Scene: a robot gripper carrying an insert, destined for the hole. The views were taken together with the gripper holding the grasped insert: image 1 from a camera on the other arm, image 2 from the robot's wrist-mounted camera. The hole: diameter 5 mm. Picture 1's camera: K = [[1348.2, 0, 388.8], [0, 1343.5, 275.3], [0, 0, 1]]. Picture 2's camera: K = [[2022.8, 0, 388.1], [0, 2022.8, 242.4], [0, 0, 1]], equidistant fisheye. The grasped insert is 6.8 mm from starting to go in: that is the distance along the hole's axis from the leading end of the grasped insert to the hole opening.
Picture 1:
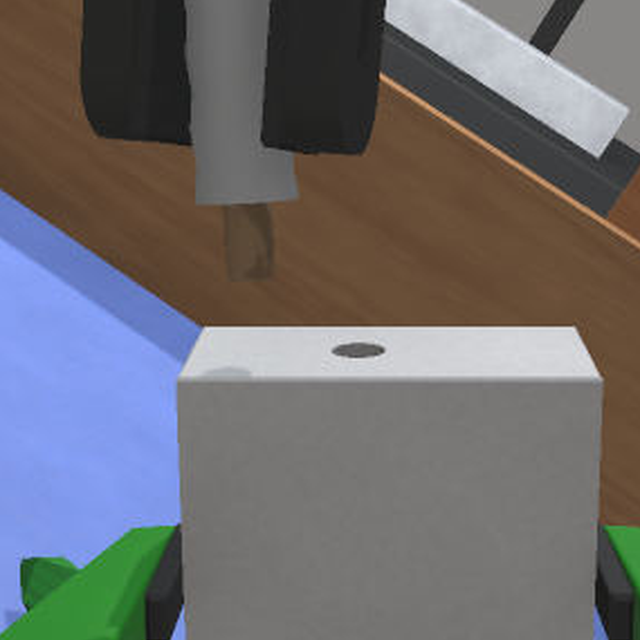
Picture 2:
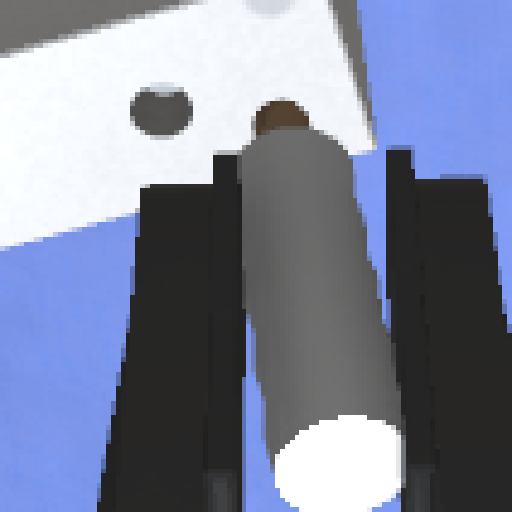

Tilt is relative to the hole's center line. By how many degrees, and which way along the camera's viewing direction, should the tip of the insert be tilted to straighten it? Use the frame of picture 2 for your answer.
5° away from the camera
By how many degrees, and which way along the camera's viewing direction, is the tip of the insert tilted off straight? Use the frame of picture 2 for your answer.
5° toward the camera
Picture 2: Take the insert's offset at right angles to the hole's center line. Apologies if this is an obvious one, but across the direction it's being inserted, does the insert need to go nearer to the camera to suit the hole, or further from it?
further
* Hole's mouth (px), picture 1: [358, 350]
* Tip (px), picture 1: [251, 279]
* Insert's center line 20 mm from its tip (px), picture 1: [238, 60]
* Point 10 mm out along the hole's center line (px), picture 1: [357, 245]
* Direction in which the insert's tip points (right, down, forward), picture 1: [0.05, 0.99, 0.11]
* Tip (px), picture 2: [280, 122]
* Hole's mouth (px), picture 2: [161, 111]
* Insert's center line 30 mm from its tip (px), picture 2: [329, 387]
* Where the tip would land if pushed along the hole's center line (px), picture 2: [278, 79]
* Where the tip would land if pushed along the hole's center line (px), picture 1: [253, 350]
